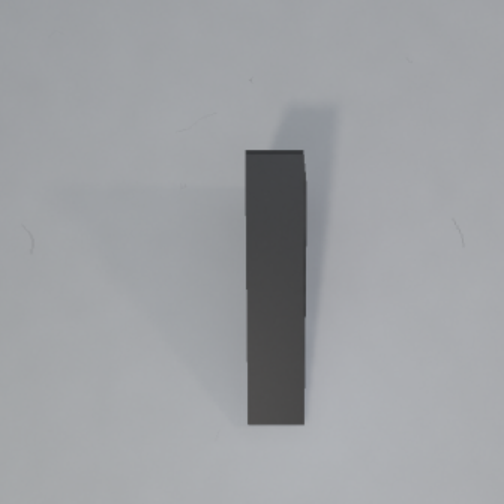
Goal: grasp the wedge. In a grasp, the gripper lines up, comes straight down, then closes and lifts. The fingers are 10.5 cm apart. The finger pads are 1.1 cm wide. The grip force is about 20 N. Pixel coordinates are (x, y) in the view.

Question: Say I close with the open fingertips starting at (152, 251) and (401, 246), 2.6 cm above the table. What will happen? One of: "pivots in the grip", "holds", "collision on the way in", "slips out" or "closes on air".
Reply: holds
